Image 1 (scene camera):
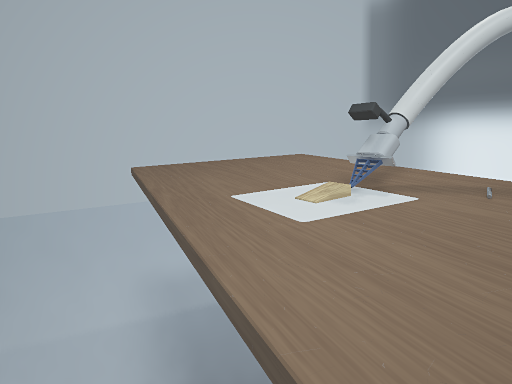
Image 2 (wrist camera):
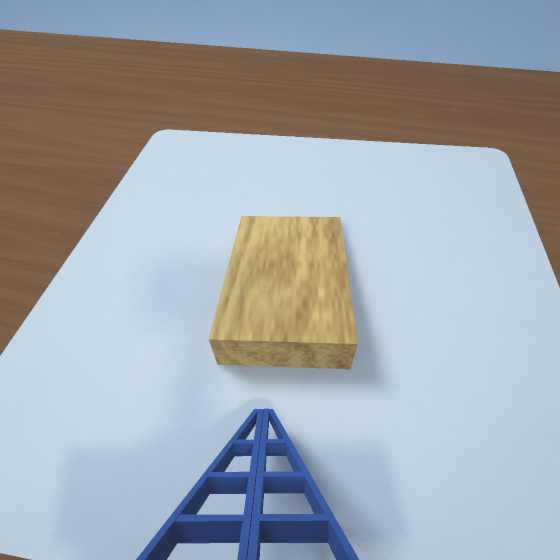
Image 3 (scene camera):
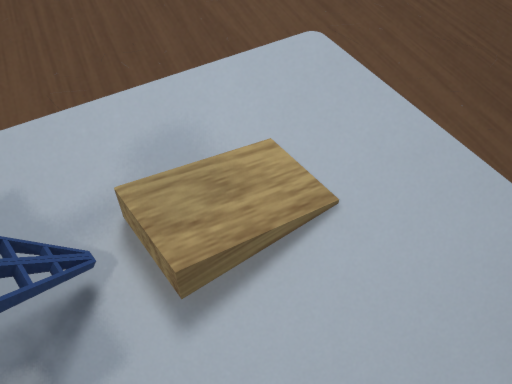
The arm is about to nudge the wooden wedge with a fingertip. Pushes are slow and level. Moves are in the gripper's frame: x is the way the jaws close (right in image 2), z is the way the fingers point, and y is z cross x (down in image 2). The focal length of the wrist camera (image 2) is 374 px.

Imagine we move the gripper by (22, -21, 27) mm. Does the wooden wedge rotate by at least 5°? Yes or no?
Yes

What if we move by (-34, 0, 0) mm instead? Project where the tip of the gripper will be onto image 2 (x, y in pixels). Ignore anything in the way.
(172, 414)

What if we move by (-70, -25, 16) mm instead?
(88, 336)

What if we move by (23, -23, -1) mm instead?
(327, 355)

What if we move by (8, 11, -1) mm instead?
(284, 441)
